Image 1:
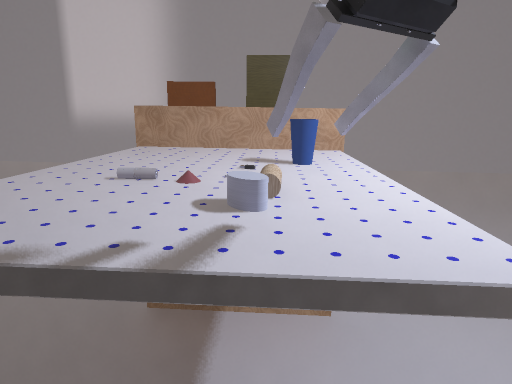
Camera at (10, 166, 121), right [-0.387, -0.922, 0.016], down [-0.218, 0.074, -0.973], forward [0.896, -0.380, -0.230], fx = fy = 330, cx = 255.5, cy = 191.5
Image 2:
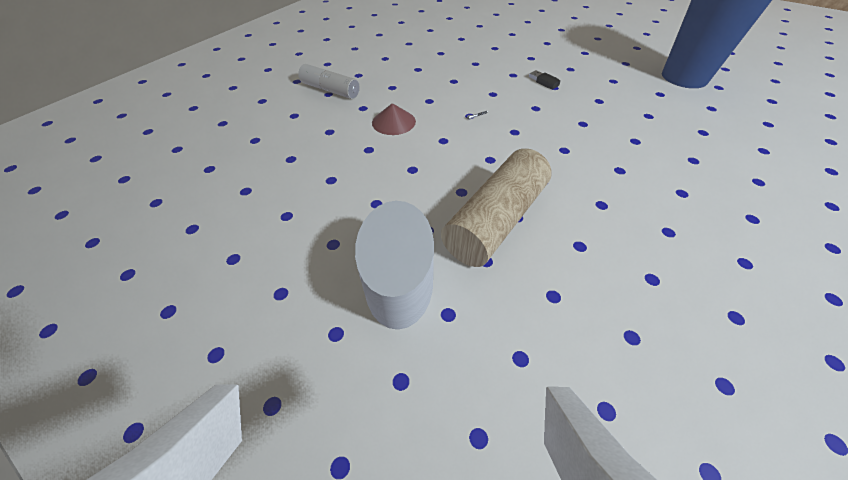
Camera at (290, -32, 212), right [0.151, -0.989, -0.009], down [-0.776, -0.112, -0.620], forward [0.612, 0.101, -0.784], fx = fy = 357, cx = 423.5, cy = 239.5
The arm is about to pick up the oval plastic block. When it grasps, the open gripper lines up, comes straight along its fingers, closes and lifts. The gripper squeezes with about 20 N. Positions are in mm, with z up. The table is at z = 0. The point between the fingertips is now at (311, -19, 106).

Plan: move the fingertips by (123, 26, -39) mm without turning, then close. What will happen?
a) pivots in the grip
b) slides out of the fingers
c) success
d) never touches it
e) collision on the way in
d

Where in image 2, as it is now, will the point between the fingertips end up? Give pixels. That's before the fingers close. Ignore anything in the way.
(397, 192)

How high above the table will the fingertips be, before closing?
68 mm

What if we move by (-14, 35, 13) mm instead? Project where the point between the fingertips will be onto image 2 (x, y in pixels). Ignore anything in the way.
(222, 444)

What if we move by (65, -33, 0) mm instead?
(514, 241)

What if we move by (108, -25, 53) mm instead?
(517, 40)

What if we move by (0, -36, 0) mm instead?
(528, 437)

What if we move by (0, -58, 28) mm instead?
(674, 429)
